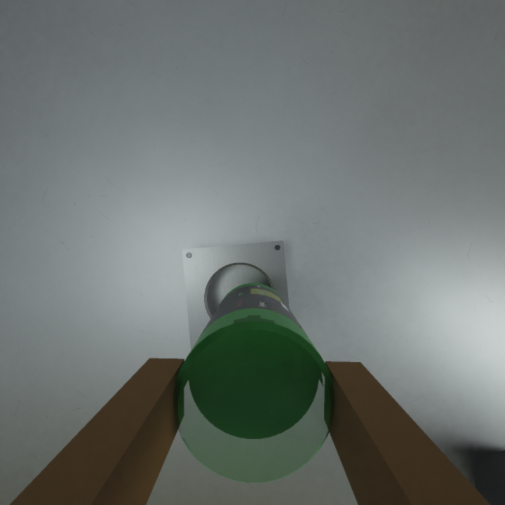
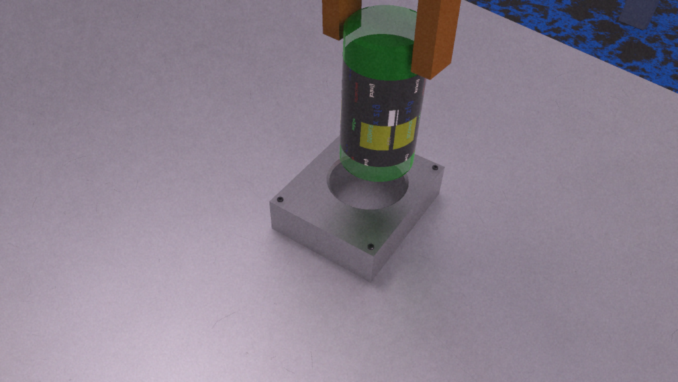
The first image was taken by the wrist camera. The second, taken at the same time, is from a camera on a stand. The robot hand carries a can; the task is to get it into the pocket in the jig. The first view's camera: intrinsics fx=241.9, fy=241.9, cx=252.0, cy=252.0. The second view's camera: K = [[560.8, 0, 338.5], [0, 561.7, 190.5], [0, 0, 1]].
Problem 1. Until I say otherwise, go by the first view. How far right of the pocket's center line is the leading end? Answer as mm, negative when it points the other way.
10.8
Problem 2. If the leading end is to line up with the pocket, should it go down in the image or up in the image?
up
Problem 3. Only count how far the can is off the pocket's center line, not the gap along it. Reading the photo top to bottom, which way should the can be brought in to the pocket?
Toward the top
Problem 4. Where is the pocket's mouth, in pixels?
(239, 298)
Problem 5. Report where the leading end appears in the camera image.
(252, 318)
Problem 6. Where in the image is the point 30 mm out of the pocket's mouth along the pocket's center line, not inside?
(237, 306)
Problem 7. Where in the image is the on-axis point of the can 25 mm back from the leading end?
(253, 329)
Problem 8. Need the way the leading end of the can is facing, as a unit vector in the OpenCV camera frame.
[0.00, 0.00, 1.00]
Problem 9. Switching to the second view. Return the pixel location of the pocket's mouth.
(367, 179)
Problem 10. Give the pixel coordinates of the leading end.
(376, 158)
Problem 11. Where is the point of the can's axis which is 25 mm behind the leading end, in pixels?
(379, 129)
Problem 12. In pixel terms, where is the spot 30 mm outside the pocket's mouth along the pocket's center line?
(370, 148)
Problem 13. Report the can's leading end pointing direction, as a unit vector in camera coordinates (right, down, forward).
[-0.02, 0.71, 0.71]
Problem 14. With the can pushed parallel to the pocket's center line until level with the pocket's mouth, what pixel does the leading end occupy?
(373, 192)
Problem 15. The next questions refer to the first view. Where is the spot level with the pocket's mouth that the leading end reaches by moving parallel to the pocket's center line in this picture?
(252, 307)
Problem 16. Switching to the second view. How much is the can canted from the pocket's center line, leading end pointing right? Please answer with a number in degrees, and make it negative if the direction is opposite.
0
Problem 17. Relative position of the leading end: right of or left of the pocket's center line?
right
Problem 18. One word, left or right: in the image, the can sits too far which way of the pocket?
right
